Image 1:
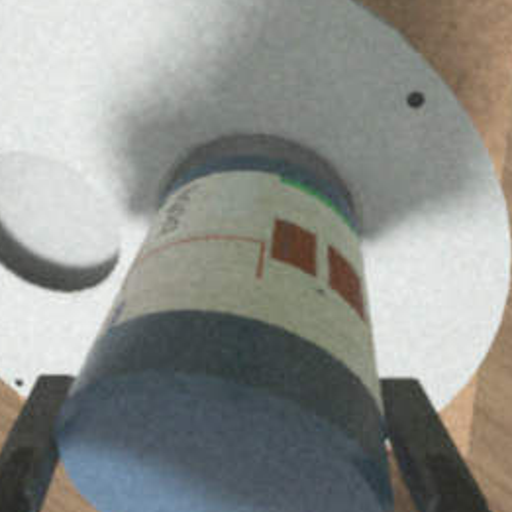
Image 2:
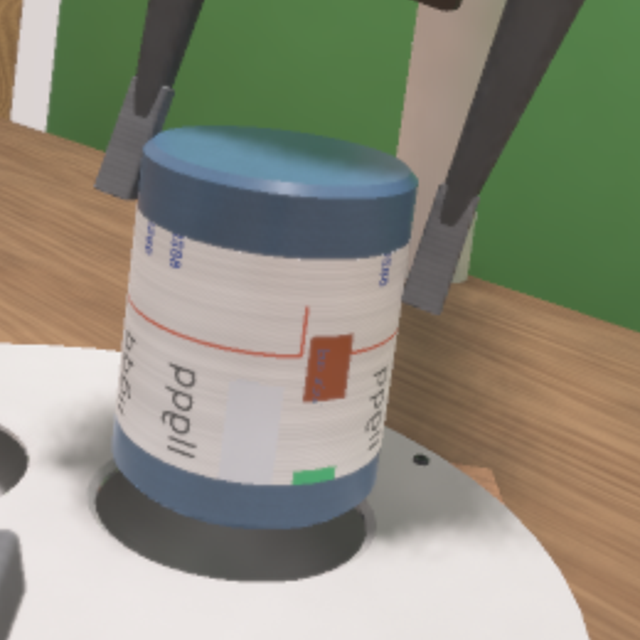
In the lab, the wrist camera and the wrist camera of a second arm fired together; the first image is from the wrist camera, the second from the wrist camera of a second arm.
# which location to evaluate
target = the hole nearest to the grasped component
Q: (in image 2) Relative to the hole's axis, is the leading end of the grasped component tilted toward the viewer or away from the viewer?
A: away
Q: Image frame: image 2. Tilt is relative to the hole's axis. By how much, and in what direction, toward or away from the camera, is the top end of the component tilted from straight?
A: 3° toward the camera
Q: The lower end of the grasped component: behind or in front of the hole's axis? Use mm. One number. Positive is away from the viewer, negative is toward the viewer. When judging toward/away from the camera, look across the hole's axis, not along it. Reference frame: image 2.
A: 0.7
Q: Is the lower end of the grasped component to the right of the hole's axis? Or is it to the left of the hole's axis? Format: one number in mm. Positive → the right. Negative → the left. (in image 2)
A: 1.4
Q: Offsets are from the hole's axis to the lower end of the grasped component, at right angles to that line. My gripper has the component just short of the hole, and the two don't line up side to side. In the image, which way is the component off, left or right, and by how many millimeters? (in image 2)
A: Right, 1.4 mm
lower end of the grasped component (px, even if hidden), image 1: (254, 240)
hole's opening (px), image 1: (254, 225)
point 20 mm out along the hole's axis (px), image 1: (246, 263)
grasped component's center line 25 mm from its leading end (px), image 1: (244, 300)
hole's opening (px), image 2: (232, 501)
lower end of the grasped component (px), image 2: (244, 460)
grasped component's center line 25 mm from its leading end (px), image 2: (256, 356)
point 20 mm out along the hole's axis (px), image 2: (243, 417)
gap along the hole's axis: 9.7 mm
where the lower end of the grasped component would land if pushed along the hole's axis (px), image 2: (238, 501)
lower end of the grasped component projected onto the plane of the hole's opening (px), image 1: (258, 222)
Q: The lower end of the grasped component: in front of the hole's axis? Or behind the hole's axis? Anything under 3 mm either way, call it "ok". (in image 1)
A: ok
